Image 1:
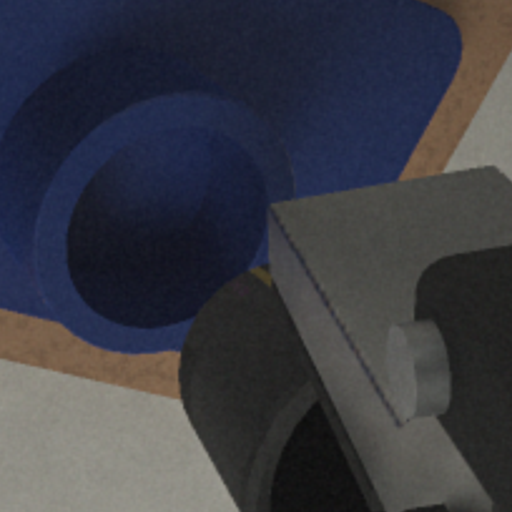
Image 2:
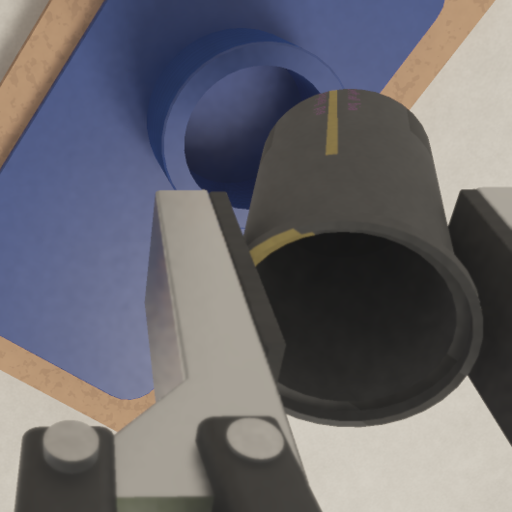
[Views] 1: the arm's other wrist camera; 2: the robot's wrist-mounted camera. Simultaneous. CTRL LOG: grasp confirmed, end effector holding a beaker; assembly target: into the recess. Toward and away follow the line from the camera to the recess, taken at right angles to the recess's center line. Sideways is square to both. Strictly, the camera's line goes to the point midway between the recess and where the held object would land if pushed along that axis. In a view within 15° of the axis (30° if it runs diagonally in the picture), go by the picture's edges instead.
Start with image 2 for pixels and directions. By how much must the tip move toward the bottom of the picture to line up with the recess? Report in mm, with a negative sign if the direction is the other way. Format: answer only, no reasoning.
2.8
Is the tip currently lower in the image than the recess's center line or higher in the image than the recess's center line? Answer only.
higher
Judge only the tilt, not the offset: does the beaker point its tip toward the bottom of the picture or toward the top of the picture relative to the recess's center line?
up
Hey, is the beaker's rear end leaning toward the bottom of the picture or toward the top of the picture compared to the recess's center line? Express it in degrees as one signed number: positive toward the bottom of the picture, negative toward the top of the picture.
11
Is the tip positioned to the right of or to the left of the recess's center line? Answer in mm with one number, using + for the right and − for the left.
6.1
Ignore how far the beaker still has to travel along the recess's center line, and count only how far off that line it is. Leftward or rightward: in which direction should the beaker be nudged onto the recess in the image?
Leftward
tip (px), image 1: (289, 369)
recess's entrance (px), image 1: (167, 232)
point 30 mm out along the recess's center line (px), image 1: (274, 339)
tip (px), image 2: (343, 164)
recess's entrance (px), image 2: (257, 139)
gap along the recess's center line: 27.8 mm
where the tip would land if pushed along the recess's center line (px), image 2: (291, 124)
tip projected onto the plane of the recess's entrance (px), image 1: (191, 268)
